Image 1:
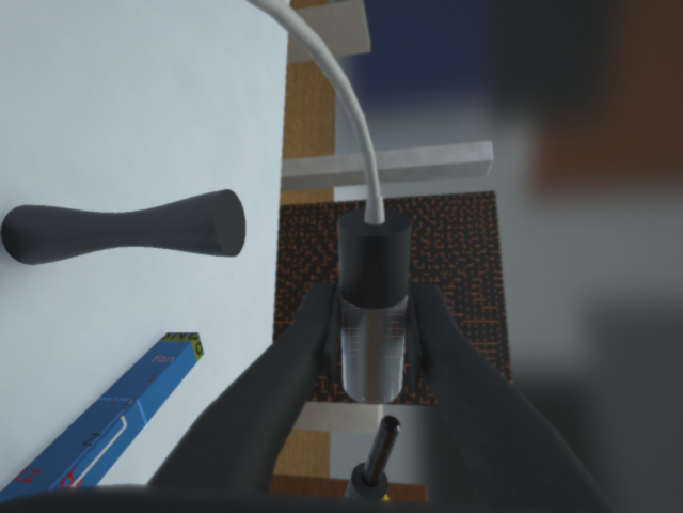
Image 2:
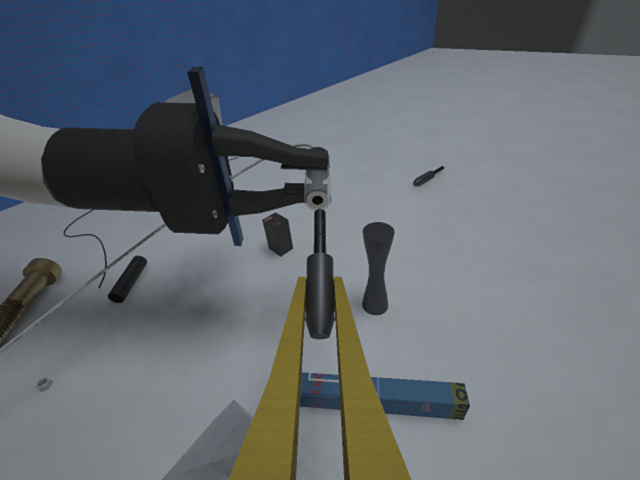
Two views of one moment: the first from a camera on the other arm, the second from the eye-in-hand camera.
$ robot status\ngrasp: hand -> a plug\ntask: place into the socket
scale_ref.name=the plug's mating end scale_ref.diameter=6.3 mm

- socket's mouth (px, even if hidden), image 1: (372, 382)
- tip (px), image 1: (391, 421)
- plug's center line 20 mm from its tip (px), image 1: (376, 462)
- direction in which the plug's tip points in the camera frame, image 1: [0.19, -0.86, -0.47]
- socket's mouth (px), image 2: (317, 200)
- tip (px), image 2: (319, 211)
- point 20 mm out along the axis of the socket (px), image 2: (317, 222)
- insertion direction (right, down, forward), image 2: [0.00, -0.70, 0.71]
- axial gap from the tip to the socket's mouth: 17.6 mm
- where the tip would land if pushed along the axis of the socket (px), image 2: (319, 191)
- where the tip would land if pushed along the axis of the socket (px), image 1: (393, 379)
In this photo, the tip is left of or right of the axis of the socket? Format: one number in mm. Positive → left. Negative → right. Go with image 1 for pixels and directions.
-6.0
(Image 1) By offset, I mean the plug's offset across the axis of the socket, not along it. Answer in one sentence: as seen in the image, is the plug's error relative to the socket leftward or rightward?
Its error is rightward.
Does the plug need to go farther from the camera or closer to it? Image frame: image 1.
Closer to the camera, by 1.6 mm.
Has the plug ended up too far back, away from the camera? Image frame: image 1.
Yes
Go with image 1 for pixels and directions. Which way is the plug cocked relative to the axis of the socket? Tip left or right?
right
